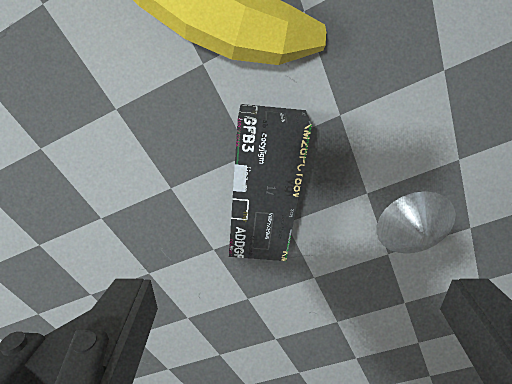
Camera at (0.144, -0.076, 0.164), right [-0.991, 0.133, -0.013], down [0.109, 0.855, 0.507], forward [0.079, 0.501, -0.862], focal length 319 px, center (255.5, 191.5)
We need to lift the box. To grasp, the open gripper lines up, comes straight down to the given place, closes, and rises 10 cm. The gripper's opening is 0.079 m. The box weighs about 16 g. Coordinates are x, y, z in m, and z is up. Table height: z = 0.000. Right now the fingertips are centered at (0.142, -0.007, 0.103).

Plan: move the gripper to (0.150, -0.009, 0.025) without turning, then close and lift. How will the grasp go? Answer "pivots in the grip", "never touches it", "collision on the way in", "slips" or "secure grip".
never touches it

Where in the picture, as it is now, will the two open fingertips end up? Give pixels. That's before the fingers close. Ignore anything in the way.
(183, 168) and (347, 167)

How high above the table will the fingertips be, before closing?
0.025 m
